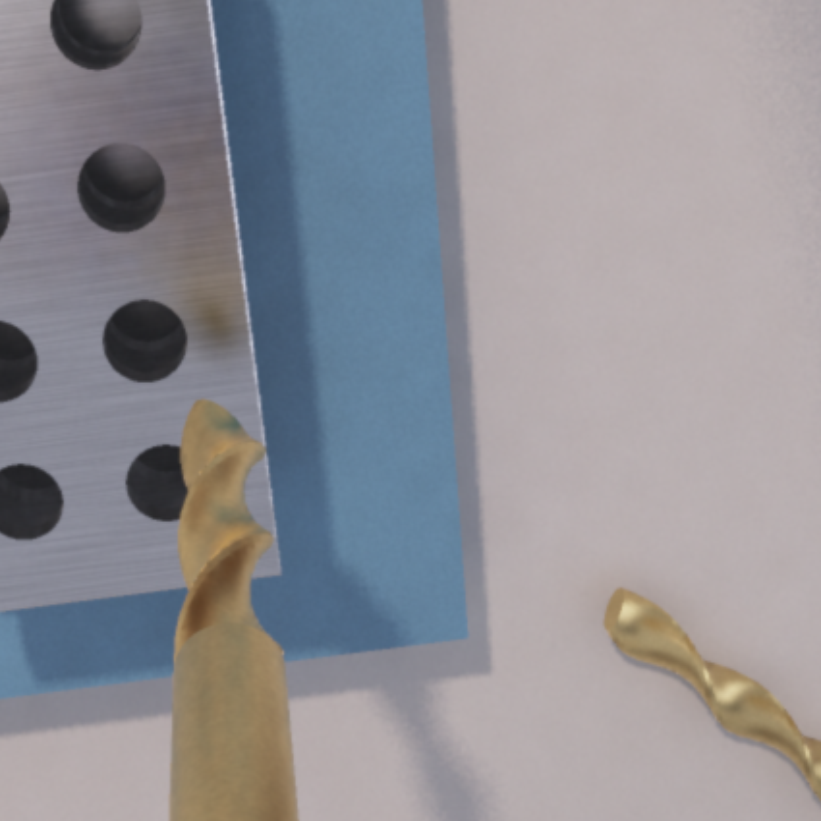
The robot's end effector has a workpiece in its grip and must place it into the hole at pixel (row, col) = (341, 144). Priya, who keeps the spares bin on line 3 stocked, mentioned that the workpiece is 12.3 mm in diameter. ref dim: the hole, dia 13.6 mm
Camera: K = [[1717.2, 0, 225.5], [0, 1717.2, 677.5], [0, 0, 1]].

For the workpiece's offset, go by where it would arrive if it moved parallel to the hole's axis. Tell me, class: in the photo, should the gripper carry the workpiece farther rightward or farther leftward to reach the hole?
It should carry it farther leftward.
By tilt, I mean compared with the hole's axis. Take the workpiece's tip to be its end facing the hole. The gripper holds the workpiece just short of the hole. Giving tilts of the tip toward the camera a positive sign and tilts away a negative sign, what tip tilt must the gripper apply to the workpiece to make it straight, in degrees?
-2°
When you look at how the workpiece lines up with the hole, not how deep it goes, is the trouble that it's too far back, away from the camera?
Yes
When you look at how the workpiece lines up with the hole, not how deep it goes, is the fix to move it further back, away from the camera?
No
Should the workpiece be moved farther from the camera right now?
No
